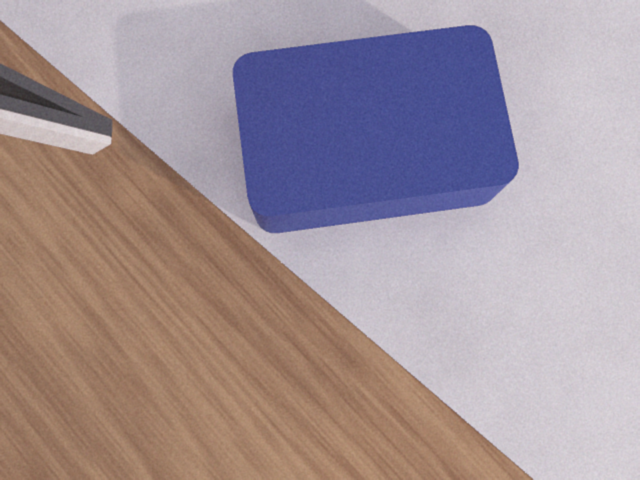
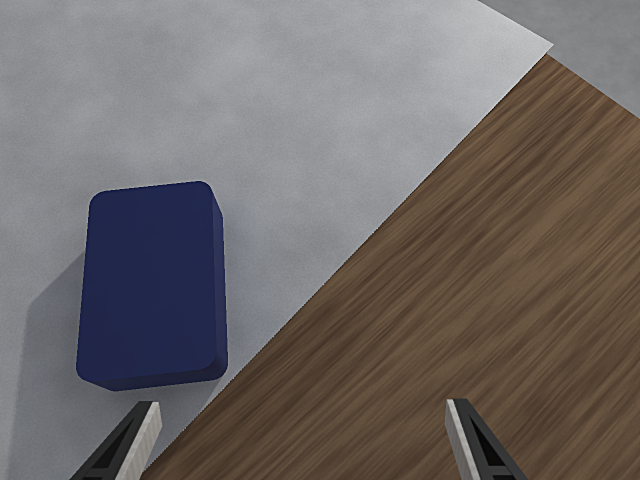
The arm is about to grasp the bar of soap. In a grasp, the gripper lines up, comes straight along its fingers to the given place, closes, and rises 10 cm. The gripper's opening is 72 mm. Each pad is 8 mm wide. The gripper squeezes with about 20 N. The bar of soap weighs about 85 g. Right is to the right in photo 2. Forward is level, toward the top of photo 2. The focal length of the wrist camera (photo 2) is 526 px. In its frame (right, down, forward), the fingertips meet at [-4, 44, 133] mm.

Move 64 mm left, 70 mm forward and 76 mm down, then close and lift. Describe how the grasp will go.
It's held firmly, and lifts cleanly.

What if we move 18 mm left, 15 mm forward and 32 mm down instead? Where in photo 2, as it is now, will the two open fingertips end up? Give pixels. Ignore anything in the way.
[140, 375] and [363, 373]

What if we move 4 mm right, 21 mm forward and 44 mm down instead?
[219, 363] and [427, 361]

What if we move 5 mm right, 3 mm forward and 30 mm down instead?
[206, 413] and [440, 411]
